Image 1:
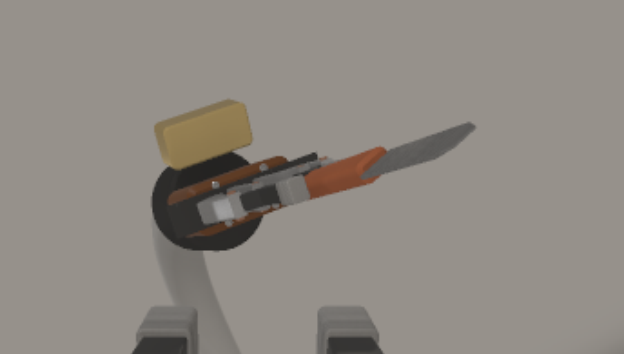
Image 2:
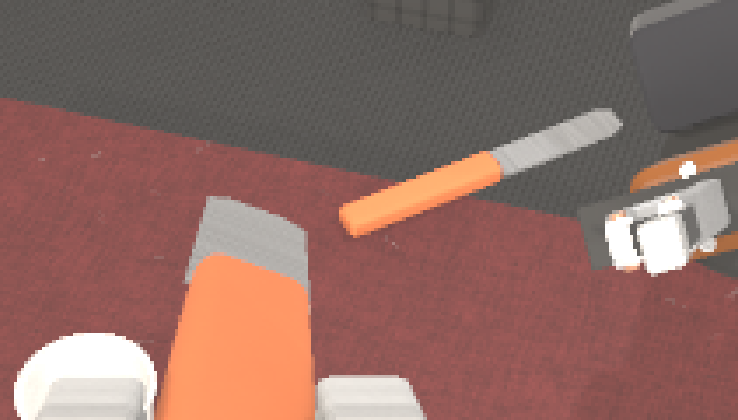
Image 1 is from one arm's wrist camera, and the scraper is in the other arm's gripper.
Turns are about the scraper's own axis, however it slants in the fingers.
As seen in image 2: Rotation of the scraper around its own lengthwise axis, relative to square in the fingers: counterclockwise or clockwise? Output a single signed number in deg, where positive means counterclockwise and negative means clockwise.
-19.5
